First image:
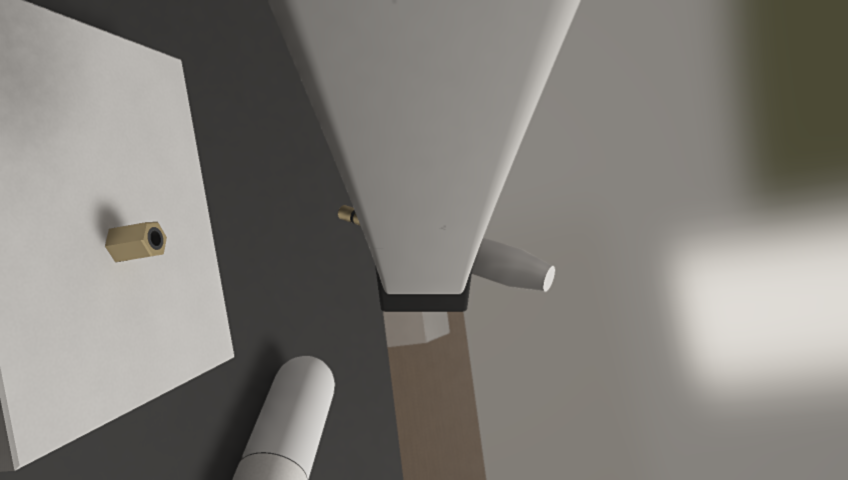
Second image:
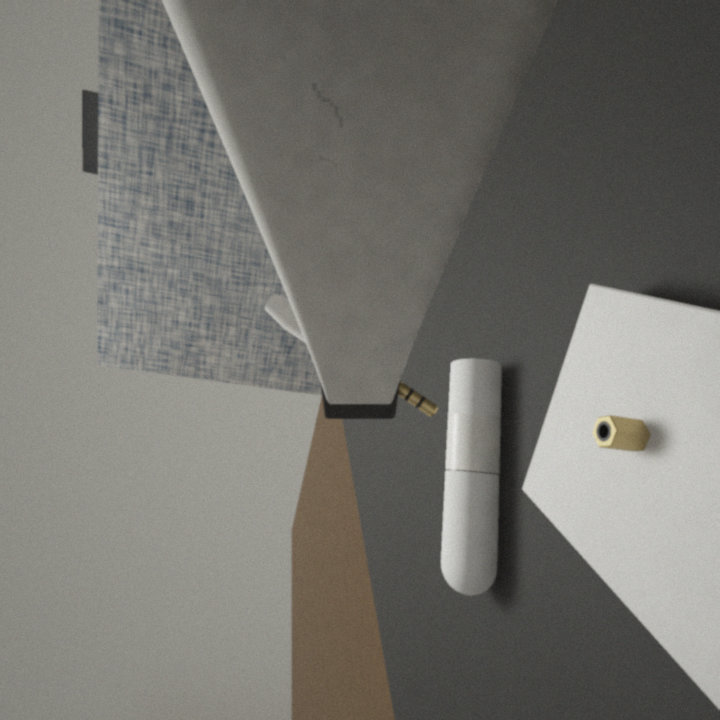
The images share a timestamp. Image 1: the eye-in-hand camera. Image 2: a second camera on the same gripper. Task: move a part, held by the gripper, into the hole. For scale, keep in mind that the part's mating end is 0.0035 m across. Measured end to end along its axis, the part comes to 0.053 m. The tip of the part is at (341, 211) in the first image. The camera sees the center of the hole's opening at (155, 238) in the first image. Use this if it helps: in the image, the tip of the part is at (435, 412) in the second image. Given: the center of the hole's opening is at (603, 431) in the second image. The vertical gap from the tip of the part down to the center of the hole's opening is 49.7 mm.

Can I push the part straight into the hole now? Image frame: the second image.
No. Tilt the part's tail end 26° down in the image and 16° toward the camera, pivoting on its tip. Move the part 1.0 mm up in the image and 1.7 mm toward the camera. Then guide it straight in.
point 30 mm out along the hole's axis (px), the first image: (262, 219)
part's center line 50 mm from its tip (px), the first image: (534, 274)
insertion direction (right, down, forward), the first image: [-0.97, 0.15, 0.21]
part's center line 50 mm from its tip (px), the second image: (279, 307)
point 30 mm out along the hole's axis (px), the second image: (507, 418)
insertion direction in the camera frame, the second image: [0.97, 0.15, 0.21]
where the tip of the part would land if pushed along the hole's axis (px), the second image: (599, 434)
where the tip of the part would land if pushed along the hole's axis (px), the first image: (160, 242)
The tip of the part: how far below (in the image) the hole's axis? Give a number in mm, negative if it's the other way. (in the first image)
1.3
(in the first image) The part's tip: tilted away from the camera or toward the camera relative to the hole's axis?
away
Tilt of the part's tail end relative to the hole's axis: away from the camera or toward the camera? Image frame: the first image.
toward
